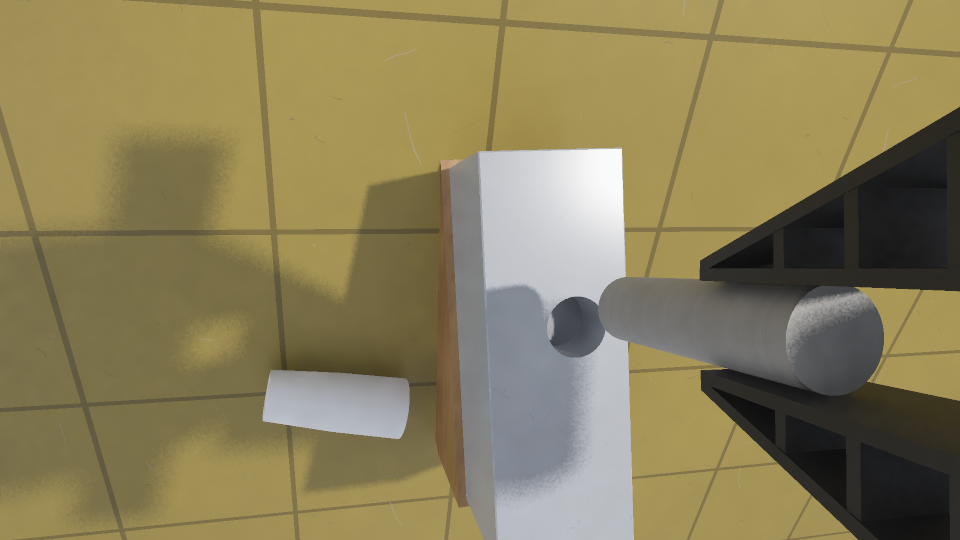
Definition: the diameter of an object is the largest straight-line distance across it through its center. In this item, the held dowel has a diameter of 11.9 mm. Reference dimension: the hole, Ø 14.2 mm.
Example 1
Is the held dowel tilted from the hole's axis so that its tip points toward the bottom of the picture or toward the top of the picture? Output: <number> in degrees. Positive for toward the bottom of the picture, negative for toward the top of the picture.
3

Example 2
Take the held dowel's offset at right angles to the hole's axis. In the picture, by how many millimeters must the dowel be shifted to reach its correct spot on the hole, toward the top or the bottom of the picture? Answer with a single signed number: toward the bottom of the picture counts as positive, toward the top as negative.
+7 mm

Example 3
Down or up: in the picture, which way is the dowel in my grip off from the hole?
up

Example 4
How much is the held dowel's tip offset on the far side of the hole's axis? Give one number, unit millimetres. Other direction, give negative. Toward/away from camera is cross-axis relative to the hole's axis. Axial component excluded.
-3

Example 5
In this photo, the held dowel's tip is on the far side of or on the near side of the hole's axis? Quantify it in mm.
3 mm to the near side

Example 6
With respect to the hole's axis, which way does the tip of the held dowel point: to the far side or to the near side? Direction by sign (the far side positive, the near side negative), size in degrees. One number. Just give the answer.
2

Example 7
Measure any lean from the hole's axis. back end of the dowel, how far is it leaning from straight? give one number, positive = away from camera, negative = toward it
-2°

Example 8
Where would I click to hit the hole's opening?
(576, 327)

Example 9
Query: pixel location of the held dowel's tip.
(628, 308)

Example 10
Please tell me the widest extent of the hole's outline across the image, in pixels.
62

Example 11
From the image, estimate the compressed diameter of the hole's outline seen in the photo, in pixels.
58

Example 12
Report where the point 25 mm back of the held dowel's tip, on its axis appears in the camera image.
(700, 319)

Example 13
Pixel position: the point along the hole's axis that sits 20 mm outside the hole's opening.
(612, 342)

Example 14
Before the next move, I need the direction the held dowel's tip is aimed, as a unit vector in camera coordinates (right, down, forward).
[-0.19, 0.00, 0.98]

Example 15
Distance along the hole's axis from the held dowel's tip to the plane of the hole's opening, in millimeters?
27 mm

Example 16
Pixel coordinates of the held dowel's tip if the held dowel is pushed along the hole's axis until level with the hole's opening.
(576, 293)
